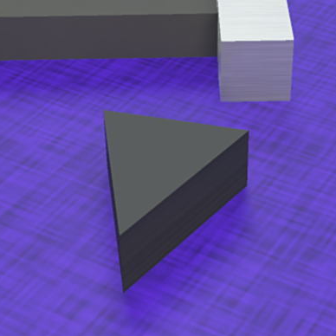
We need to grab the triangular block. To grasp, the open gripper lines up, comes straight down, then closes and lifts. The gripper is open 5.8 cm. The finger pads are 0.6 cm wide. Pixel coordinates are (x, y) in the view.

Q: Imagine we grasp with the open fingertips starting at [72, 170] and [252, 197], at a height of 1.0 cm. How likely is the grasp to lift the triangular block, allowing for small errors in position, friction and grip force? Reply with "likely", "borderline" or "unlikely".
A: likely
